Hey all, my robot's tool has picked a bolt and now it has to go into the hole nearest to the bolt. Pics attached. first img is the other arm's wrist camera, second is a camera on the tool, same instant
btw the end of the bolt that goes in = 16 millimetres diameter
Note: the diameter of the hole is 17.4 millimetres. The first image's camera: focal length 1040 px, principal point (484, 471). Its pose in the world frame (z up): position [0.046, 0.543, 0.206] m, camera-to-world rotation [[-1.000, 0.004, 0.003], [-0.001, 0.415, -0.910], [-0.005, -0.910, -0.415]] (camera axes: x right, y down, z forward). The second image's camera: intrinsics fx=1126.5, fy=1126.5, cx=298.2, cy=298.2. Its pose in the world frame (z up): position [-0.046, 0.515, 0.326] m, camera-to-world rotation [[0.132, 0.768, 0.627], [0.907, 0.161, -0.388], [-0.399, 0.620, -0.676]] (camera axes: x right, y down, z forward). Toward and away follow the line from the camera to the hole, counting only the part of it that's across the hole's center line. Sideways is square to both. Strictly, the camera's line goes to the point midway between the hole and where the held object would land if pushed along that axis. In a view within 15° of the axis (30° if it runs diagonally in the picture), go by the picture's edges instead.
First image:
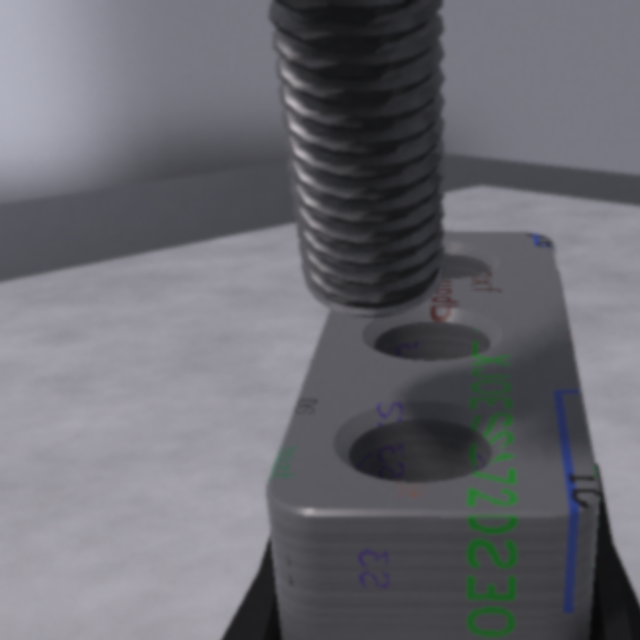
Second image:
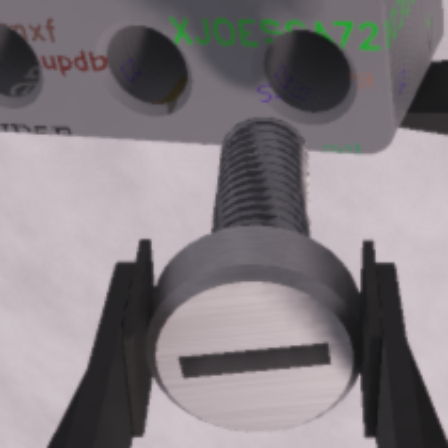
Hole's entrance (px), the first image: (420, 438)
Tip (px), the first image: (374, 276)
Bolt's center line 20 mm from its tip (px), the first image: (363, 112)
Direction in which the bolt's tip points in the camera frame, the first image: [-0.03, 0.66, 0.75]
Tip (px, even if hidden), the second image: (264, 154)
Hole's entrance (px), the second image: (304, 76)
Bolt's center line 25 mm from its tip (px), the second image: (260, 233)
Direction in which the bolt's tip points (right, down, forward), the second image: [0.00, -0.61, 0.79]
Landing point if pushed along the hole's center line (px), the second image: (299, 98)
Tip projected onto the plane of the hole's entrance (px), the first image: (381, 432)
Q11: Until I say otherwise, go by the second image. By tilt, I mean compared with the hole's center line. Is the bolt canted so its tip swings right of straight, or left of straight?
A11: Left
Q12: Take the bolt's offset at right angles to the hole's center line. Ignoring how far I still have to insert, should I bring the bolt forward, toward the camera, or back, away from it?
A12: I should bring it forward.
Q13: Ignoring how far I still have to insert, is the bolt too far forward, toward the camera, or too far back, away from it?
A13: It's too far back.
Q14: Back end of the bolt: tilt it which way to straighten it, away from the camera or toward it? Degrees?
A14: Away from the camera, 12°
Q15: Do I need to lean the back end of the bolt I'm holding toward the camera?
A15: No.
